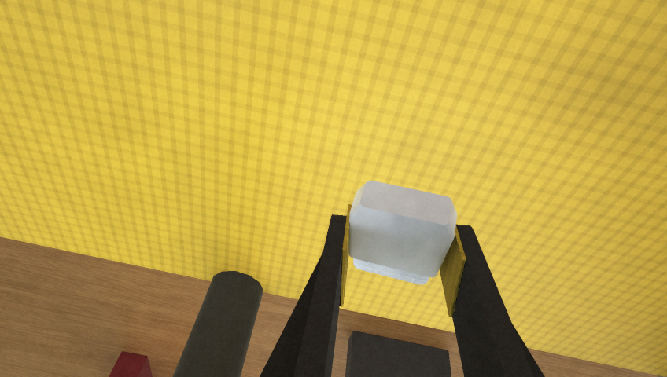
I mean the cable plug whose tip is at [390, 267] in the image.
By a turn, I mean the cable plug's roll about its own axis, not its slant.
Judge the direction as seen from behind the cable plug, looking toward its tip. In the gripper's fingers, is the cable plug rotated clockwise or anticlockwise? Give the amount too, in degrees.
Clockwise, 10°
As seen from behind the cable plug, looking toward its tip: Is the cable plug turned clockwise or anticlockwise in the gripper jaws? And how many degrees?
Clockwise, 10°
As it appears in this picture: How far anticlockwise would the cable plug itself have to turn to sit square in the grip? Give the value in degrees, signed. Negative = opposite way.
10
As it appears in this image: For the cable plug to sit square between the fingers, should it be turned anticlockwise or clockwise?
Anticlockwise
